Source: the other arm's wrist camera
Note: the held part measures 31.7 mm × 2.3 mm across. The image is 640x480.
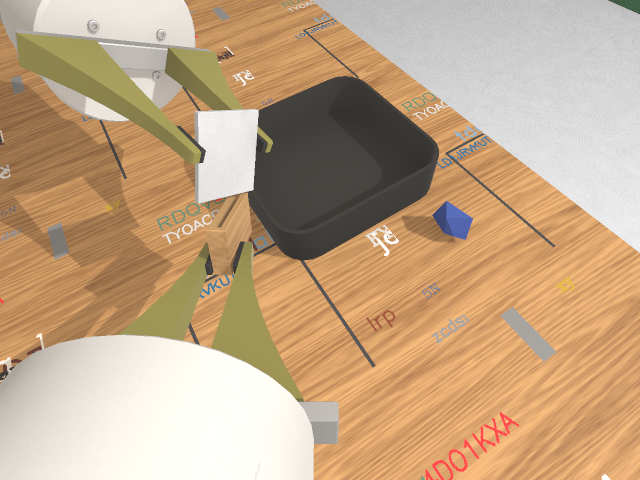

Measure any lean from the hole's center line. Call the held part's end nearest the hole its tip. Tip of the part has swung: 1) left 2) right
1

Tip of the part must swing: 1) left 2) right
2

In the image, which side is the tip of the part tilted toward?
Left

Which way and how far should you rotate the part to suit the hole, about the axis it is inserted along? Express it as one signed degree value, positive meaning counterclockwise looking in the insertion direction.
+35°

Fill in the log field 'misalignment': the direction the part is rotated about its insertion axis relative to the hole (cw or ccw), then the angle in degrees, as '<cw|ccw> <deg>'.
cw 35

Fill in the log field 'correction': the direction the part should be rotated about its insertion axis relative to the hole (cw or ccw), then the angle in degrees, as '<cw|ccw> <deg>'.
ccw 35

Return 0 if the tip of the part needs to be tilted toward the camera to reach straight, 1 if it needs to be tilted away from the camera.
1

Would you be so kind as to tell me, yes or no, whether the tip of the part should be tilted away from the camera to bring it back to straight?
Yes

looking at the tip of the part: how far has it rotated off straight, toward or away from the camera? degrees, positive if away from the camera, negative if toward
-2°

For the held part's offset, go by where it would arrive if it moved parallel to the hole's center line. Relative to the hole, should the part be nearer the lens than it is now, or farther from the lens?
Nearer

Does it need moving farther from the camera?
No.
